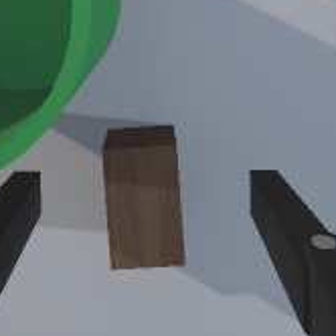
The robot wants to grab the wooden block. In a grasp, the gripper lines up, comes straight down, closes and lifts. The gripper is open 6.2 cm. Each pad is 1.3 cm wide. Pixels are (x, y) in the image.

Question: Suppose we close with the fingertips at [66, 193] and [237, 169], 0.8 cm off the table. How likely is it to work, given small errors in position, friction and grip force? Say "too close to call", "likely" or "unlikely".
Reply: likely
